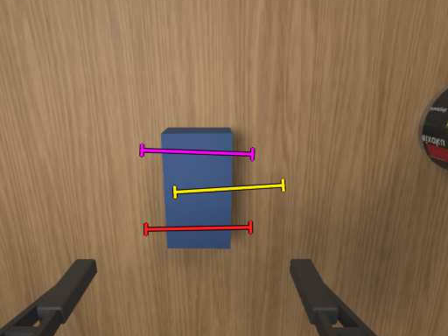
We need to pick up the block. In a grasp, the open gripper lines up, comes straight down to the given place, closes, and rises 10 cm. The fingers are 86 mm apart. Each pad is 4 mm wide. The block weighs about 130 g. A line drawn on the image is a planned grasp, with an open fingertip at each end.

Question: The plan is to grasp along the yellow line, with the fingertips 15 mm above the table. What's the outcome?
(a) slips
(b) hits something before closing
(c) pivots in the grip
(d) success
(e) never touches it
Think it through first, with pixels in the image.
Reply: Open fingertips: (174, 192) and (283, 185)
Way in: a finger hits the block at (170, 196).
Answer: b
